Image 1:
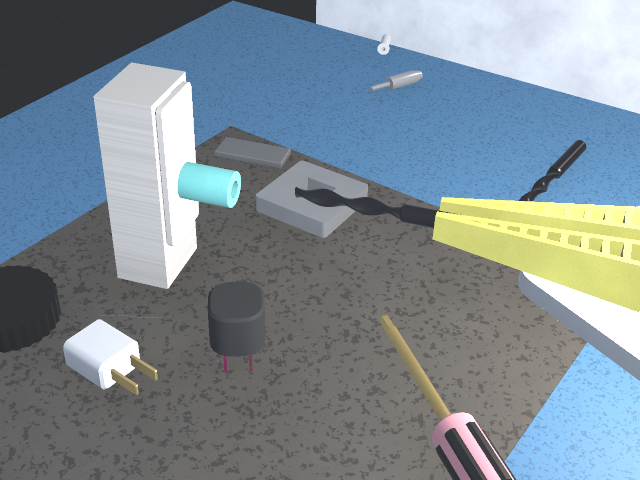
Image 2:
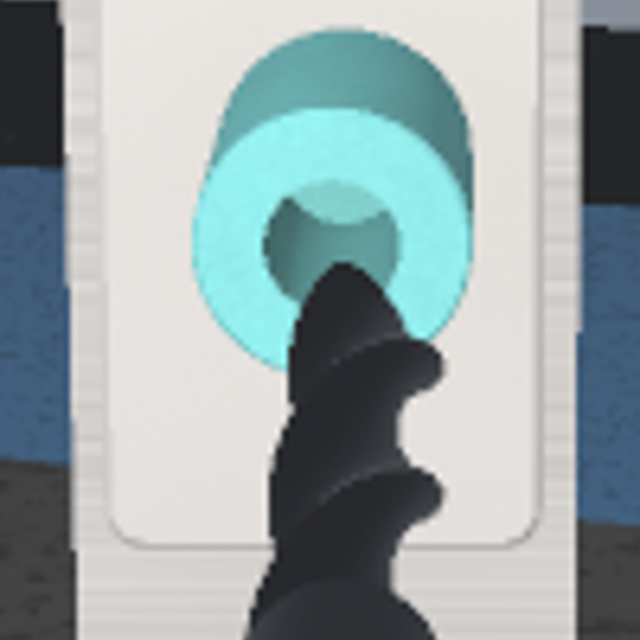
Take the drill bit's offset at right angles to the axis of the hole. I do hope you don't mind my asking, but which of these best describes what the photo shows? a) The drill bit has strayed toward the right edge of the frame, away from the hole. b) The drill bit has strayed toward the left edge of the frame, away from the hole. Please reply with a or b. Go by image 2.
a
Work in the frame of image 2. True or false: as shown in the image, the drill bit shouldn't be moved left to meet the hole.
False
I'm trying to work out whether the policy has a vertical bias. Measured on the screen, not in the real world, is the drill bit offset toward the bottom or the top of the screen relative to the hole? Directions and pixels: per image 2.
Top
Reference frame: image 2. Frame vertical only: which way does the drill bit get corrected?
Toward the bottom
